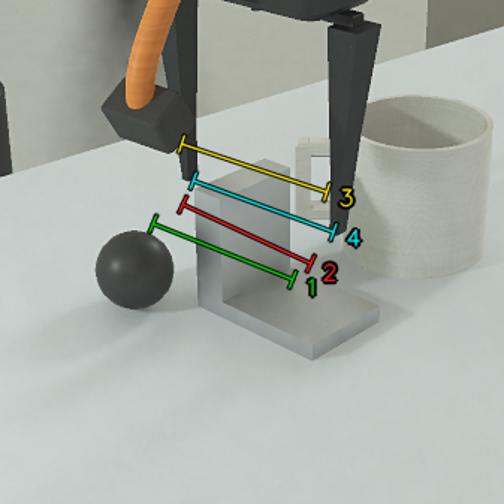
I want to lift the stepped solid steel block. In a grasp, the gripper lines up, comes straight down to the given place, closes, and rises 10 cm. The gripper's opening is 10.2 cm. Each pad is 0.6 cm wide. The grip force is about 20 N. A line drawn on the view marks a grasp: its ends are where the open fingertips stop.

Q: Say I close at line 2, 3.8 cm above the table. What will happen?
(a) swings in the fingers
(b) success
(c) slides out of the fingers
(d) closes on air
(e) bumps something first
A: b
